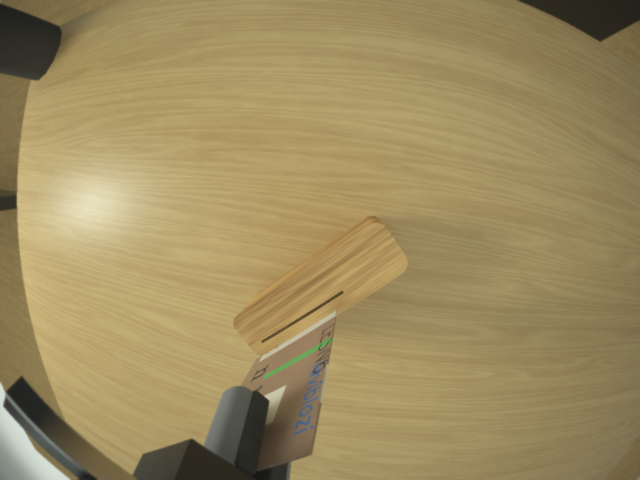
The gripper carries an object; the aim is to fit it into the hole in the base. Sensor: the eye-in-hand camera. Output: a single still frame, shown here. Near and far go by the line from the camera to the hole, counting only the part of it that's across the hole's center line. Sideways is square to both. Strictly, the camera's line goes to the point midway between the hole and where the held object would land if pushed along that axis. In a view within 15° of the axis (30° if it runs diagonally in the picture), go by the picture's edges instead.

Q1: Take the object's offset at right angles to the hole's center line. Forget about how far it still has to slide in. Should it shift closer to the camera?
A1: Yes
